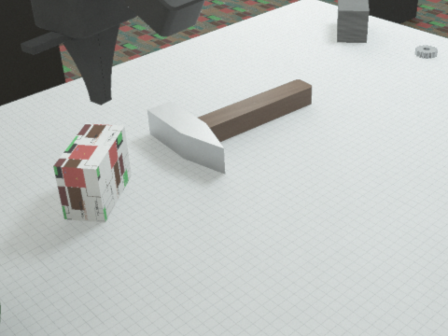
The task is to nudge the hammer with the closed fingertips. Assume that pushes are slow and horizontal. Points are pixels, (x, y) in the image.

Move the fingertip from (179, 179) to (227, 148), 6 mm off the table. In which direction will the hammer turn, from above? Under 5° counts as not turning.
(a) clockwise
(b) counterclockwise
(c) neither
b
